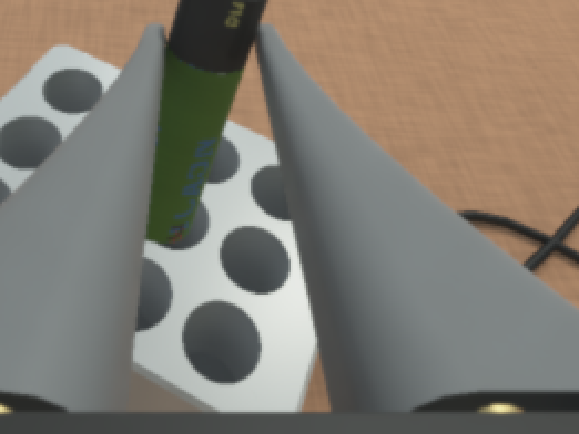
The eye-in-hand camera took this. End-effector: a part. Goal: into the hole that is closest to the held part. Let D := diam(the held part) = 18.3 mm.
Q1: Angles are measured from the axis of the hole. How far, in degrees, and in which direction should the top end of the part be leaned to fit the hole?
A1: 3° to the left
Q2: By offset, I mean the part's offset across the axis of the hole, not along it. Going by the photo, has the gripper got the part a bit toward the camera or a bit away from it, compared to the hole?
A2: A bit away from the camera, 2 mm.
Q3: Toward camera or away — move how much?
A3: 2 mm toward the camera.
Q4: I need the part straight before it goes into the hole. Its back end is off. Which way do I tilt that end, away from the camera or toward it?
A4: Toward the camera.
